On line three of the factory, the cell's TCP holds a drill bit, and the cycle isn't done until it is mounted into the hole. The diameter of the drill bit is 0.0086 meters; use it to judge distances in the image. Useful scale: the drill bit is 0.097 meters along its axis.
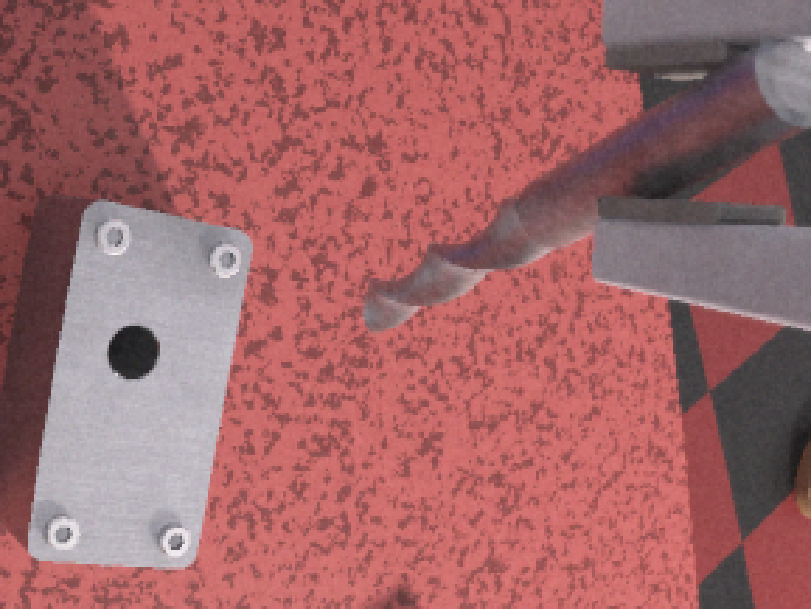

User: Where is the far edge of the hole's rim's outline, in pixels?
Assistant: [157, 358]
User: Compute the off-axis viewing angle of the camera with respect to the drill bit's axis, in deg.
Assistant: 25
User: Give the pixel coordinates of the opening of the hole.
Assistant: [134, 352]
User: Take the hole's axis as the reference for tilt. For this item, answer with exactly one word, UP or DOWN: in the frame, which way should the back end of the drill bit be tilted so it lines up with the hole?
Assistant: DOWN
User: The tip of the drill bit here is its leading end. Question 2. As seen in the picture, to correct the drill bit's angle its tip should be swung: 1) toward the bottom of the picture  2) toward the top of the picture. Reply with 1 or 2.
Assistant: 2
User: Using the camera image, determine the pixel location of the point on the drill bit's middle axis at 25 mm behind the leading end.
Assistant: [442, 270]
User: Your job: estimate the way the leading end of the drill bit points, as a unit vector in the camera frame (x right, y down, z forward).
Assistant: [-0.40, 0.27, 0.87]
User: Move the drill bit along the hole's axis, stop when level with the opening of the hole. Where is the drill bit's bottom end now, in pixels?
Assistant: [287, 289]
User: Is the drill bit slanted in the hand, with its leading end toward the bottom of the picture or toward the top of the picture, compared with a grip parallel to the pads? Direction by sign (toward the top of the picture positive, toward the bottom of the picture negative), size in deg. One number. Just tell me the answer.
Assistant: -18
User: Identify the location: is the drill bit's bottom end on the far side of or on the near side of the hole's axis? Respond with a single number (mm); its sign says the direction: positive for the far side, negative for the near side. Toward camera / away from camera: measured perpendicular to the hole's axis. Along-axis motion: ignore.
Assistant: 25.5
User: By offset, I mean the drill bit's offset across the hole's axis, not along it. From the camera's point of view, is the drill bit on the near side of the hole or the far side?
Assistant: The far side.
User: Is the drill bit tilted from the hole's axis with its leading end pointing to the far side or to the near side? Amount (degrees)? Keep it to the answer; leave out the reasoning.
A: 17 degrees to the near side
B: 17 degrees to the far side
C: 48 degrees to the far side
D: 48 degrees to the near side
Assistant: B
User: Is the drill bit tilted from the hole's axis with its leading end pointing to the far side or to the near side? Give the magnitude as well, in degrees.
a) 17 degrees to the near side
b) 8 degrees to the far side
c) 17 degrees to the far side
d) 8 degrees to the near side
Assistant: c
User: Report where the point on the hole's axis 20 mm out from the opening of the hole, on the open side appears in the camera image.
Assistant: [184, 373]
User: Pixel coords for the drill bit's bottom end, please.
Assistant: [374, 306]
